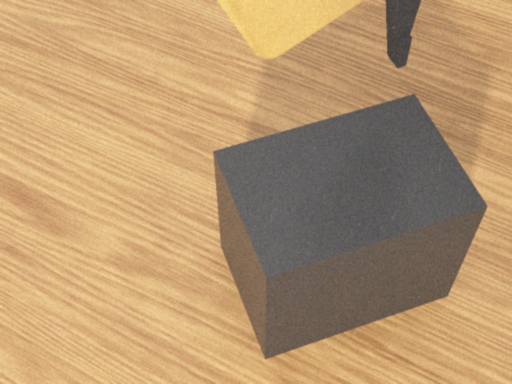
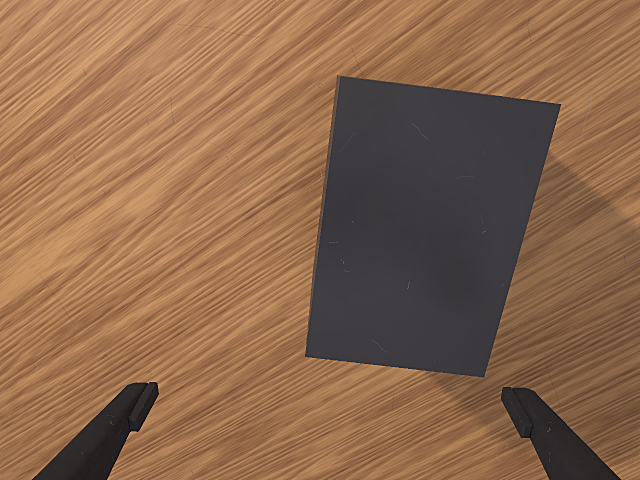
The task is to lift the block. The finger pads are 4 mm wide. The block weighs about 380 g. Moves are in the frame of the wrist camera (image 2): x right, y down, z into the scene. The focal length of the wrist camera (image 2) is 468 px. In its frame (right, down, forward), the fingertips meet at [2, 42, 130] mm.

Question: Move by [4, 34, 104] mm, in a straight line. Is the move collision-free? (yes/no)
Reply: yes
